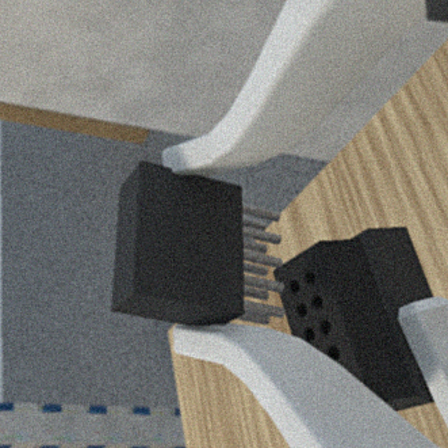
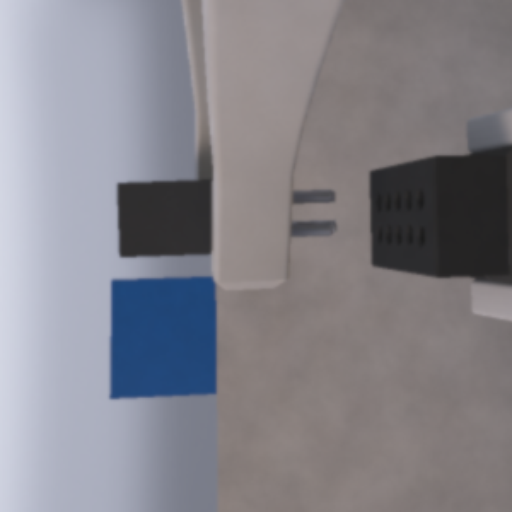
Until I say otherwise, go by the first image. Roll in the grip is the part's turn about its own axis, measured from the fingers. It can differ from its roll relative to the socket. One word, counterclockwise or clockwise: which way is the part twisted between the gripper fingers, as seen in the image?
counterclockwise

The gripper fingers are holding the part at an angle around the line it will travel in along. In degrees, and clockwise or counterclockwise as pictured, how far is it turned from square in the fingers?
20.5 degrees, counterclockwise

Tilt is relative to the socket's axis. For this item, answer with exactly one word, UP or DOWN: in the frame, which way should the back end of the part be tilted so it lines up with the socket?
DOWN

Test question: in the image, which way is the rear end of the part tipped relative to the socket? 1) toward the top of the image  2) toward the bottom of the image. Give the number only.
1

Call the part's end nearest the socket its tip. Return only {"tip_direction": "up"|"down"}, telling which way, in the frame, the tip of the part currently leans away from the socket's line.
{"tip_direction": "down"}

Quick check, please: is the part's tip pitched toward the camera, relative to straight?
Yes

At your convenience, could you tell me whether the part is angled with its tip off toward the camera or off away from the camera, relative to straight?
Toward

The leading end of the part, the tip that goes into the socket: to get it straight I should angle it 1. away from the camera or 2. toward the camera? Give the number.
1

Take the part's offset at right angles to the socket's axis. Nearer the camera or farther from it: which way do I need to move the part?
Nearer the camera.

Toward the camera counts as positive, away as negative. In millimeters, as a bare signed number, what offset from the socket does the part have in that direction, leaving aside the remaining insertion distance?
-2.2

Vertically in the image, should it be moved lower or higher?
Lower
